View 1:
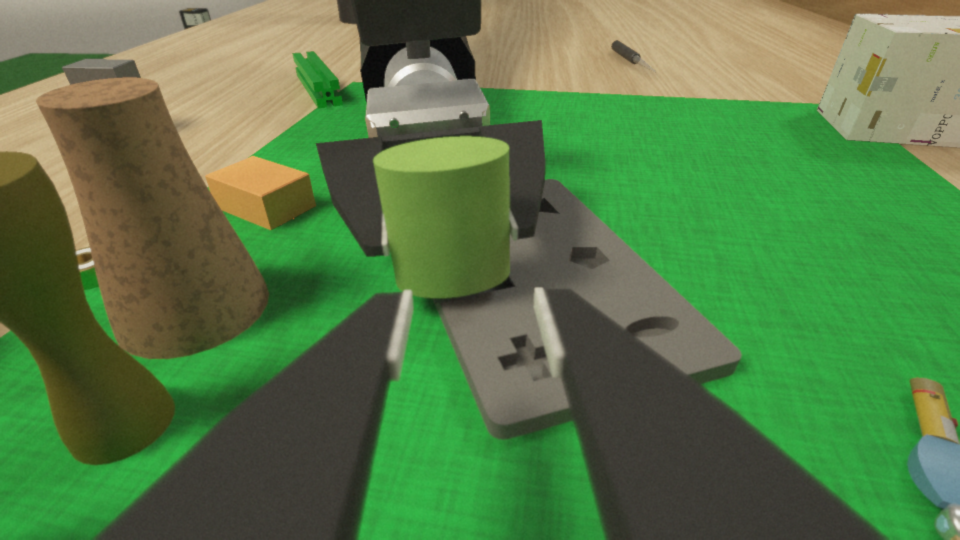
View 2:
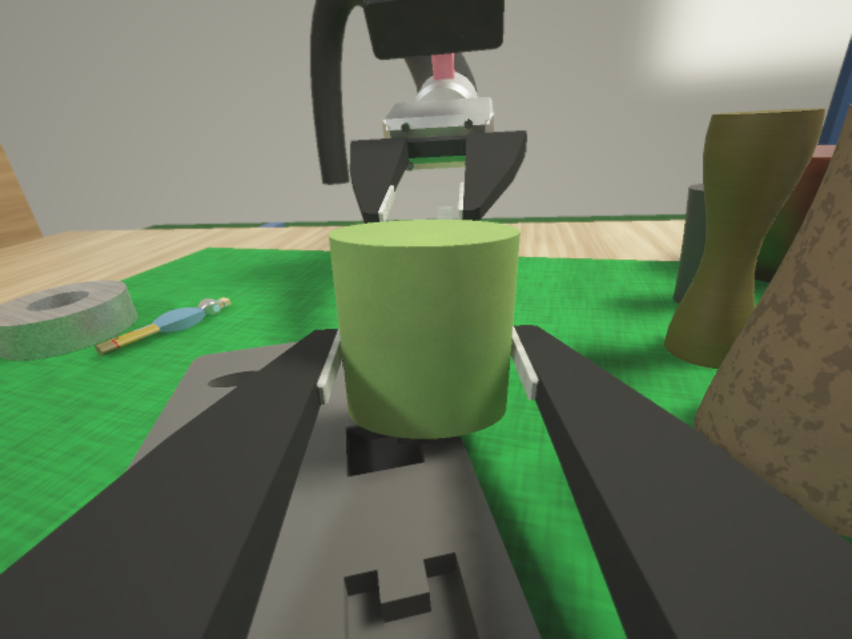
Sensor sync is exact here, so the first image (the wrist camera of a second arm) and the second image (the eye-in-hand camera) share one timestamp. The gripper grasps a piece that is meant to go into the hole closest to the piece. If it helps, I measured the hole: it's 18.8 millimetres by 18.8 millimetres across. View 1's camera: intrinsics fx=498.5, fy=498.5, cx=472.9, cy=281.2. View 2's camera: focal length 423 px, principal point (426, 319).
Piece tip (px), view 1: (454, 287)
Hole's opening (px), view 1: (483, 277)
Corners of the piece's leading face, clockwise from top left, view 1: (433, 278), (471, 273), (477, 297), (436, 303)
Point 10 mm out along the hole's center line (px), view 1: (484, 256)
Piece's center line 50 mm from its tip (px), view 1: (443, 168)
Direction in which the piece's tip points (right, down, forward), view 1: [0.05, 0.79, 0.61]
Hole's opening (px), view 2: (382, 443)
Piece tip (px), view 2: (427, 424)
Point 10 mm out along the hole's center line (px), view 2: (378, 413)
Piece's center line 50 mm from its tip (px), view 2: (424, 253)
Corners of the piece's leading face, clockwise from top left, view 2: (401, 408), (453, 407), (457, 442), (399, 444)
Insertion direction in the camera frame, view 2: [0.06, 0.90, 0.43]
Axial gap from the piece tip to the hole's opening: 0.6 mm
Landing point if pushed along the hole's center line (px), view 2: (427, 426)
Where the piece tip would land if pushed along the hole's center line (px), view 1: (454, 289)
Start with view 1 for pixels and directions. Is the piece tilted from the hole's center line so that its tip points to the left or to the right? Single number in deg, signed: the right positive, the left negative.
2.7
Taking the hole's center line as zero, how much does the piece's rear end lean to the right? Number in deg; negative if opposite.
-2.7
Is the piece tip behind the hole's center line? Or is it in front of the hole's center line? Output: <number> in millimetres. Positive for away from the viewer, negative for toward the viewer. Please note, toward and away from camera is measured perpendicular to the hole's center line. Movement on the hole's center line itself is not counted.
-7.5
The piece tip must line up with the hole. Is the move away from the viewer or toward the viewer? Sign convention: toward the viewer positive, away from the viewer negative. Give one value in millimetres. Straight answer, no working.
-7.5
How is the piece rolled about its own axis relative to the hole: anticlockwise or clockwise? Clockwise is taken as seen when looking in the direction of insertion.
Clockwise
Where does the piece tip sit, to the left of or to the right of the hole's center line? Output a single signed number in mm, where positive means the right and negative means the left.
-11.6
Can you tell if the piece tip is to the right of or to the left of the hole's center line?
Left
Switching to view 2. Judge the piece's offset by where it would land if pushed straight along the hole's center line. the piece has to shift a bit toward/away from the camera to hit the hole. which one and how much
toward, 4.8 mm
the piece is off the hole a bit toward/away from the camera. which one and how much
away, 4.8 mm
